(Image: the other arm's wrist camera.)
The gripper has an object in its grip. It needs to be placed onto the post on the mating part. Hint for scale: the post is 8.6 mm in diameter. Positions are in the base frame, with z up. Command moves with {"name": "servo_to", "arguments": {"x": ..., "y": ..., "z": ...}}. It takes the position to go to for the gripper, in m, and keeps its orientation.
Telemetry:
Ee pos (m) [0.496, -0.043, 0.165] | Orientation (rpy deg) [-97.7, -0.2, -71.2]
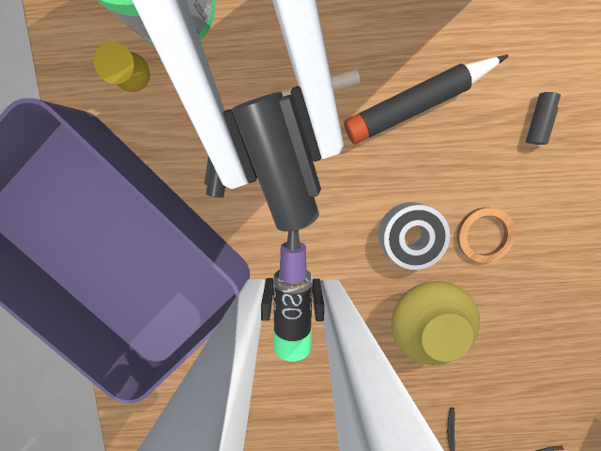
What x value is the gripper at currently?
0.496
